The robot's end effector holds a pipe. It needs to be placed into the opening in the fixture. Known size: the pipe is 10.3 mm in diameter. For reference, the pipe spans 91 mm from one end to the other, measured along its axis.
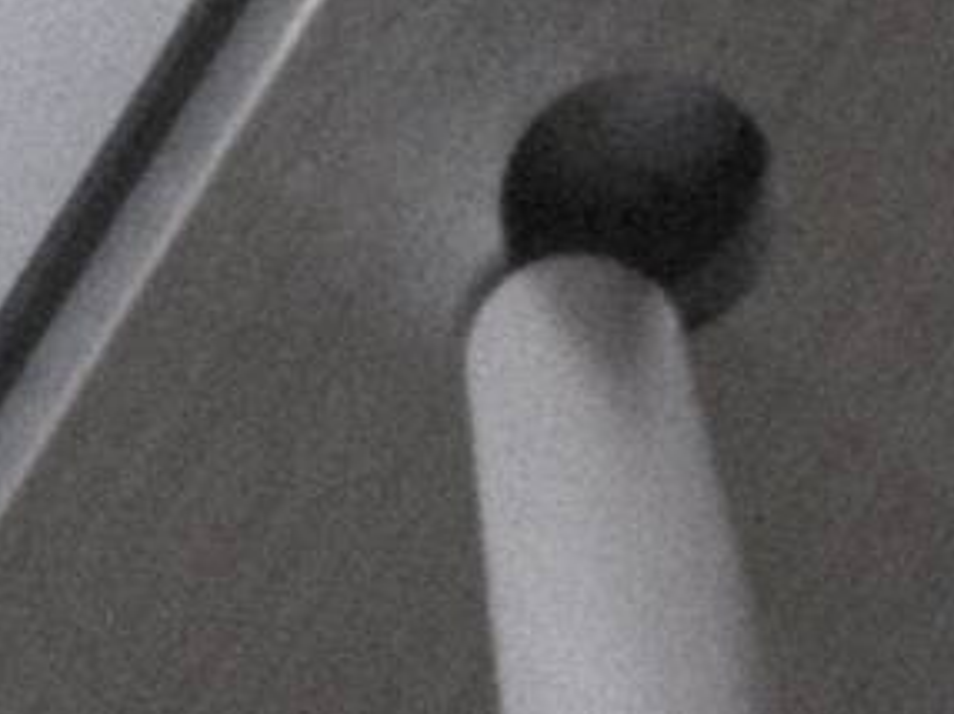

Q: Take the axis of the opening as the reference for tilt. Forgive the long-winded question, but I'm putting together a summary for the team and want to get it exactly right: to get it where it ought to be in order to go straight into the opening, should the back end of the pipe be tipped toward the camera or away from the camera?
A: Toward

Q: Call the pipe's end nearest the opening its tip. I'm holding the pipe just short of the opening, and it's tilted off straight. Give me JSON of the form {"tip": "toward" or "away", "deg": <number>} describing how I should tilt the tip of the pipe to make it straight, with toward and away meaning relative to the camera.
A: {"tip": "away", "deg": 3}

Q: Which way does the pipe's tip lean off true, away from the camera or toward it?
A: Toward

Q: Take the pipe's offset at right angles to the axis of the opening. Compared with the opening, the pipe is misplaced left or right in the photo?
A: Left

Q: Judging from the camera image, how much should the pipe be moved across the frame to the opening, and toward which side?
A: 5 mm toward the right

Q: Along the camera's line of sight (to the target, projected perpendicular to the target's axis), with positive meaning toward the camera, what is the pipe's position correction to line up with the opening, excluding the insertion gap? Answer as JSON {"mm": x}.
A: {"mm": 6}
